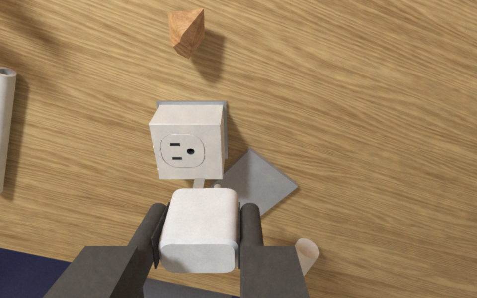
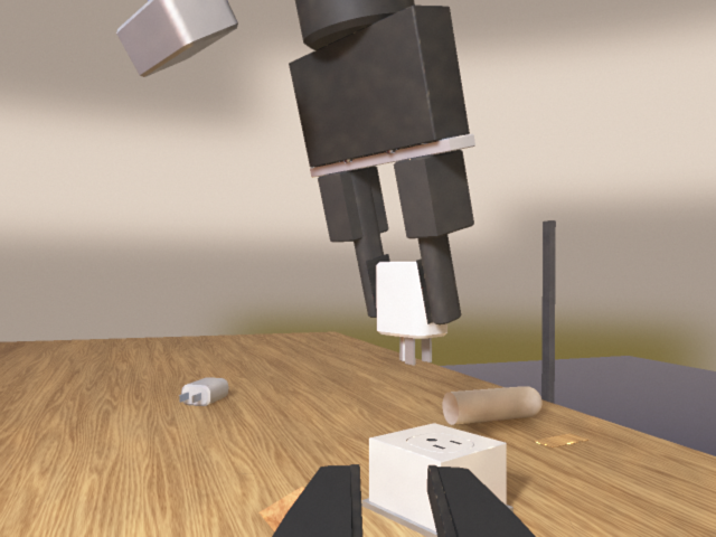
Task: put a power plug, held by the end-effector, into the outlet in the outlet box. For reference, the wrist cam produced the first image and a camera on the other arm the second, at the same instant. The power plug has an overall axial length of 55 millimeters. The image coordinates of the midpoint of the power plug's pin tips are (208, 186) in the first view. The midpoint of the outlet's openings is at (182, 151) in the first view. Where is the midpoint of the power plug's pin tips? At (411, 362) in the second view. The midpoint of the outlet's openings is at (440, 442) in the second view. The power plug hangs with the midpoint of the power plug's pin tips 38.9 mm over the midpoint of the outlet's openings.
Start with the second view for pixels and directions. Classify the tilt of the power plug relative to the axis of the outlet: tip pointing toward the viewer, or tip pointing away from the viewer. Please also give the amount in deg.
away, 1 deg

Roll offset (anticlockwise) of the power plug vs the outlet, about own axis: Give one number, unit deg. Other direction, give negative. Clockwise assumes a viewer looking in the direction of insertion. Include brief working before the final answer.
Across its tip, its midline runs from (402, 363) to (420, 360)
Matched to the outlet, that would run from (402, 363) to (420, 360)
So it's rolled about 0°
=> 0

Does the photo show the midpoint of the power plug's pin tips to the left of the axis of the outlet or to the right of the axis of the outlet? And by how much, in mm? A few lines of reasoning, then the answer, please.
Tip at (411, 362), outlet at (440, 442)
Gap along the axis ≈ 38.9 mm
Pushed straight in, it lands at (411, 432)
Its miss has a component of 28.7 px to the left
Scale that way ≈ 1.87 px/mm
Offset = 28.7 / 1.87 = 15.3 mm
=> left, 15.3 mm

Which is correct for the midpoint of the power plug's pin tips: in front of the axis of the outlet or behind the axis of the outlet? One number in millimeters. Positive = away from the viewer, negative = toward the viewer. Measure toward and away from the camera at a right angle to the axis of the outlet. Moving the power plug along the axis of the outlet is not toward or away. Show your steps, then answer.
The second view: tip at (411, 362), outlet at (440, 442)
The first view: tip at (208, 186), outlet at (182, 151)
Let g be the gap along the axis, d the offset away from the second view's camera, and s the offset to the right in the second view
s ≈ -15.3 mm
In the second view it looks 42.0 mm out along the axis: 0.96 g + 0.27 d + 0.01 s = 42.0
In the first view it looks 22.1 mm across the axis (right is positive): 0.9 d - 0.44 s = 22.1
Solving: g = 39.1 mm, d = 17.1 mm
=> 17.1
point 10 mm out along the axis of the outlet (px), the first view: (180, 159)
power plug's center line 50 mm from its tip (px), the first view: (199, 249)
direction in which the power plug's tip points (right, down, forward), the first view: [-0.01, -0.52, 0.85]
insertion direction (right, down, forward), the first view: [0.00, -0.53, 0.85]
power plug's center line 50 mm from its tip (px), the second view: (411, 271)
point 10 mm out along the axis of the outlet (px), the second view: (440, 423)
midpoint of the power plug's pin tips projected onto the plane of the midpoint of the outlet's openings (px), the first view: (213, 153)
